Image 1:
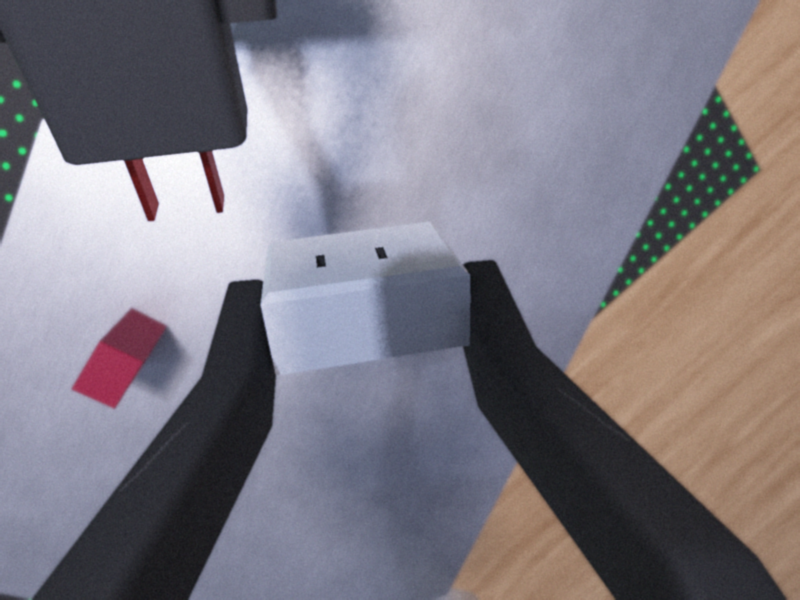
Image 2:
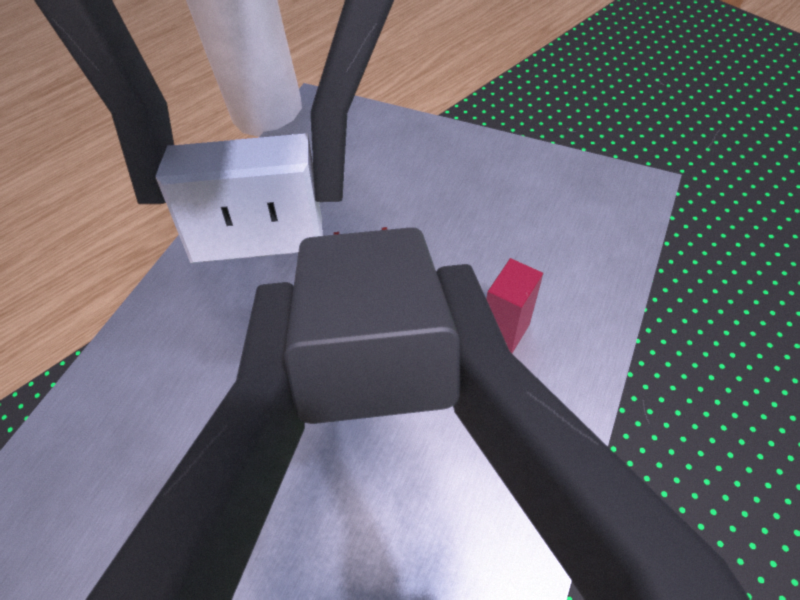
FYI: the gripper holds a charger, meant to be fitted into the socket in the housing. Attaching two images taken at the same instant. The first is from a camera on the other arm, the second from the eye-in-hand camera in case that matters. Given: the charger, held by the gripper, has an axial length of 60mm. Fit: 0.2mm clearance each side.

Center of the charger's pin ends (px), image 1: (187, 210)
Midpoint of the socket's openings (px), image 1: (351, 256)
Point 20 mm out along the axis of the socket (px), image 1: (339, 160)
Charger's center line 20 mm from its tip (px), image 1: (154, 110)
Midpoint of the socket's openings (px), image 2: (249, 214)
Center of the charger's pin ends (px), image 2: (361, 239)
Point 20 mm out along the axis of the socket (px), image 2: (243, 261)
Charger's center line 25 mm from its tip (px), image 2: (365, 284)
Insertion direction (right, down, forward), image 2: [-0.11, -0.71, 0.69]
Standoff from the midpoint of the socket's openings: 13.5 mm
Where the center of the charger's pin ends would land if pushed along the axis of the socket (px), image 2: (358, 209)
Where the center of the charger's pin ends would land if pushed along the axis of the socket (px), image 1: (204, 272)

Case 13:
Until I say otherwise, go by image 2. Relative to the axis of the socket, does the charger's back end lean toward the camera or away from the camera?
Toward

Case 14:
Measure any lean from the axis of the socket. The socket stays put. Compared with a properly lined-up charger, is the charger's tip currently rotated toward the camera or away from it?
The tip is rotated 15° away from the camera.

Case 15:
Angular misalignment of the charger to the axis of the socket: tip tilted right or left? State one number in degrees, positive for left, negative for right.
-2

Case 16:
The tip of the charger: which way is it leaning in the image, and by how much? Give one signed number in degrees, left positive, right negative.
-2°

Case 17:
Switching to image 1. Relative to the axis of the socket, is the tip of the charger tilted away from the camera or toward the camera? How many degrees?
15° away

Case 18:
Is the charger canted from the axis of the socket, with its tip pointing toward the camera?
No
